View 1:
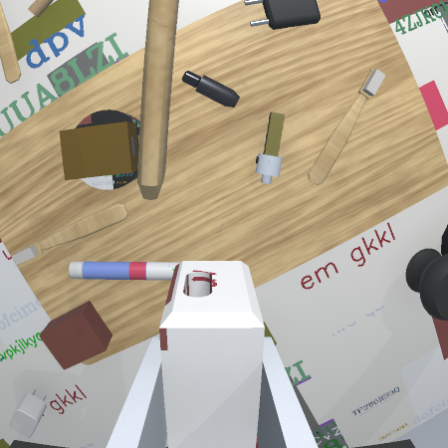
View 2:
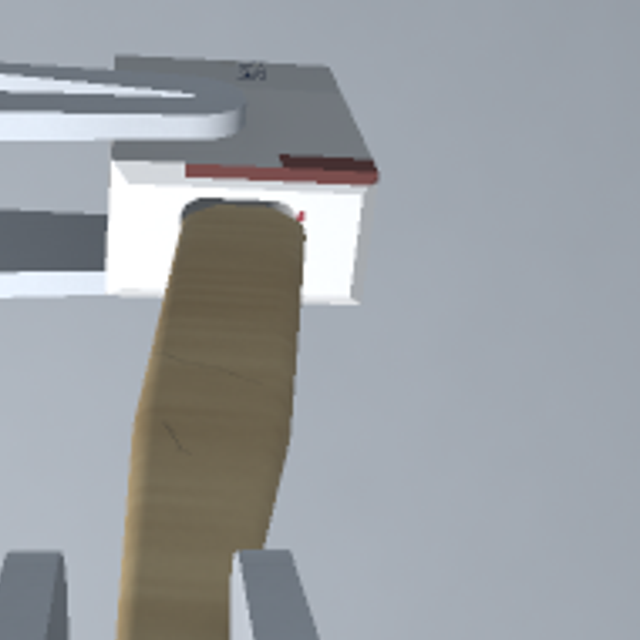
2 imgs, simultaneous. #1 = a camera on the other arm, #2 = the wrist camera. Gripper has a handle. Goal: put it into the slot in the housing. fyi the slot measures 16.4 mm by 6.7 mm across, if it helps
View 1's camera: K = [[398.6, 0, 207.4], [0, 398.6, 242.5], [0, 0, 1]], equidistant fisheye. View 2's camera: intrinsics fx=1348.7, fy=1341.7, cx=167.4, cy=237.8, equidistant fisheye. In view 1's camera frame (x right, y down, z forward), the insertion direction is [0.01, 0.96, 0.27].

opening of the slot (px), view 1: [198, 283]
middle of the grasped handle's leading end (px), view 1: [151, 193]
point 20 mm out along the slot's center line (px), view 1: [197, 201]
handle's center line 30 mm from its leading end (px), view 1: [160, 57]
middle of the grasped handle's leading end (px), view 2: [245, 217]
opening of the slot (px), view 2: [238, 221]
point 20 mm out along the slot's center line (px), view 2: [250, 284]
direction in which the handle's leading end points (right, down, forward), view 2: [0.12, -0.49, 0.86]
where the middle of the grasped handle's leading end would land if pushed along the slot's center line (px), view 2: [232, 153]
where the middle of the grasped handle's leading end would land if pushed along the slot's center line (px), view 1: [155, 285]

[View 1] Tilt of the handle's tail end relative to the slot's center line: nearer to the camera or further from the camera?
nearer

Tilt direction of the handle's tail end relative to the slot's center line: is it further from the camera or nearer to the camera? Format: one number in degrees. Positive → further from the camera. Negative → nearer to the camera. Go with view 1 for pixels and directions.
-9

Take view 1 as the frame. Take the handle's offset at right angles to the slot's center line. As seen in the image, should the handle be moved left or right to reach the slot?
Right

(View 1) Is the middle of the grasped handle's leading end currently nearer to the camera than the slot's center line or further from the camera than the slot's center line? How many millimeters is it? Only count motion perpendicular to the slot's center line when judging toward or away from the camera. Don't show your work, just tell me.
nearer, 0.7 mm

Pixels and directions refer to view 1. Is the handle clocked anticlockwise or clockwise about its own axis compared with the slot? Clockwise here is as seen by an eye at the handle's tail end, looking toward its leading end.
anticlockwise

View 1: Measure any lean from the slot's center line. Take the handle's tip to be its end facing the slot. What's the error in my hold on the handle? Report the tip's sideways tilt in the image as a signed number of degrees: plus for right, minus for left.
-5°
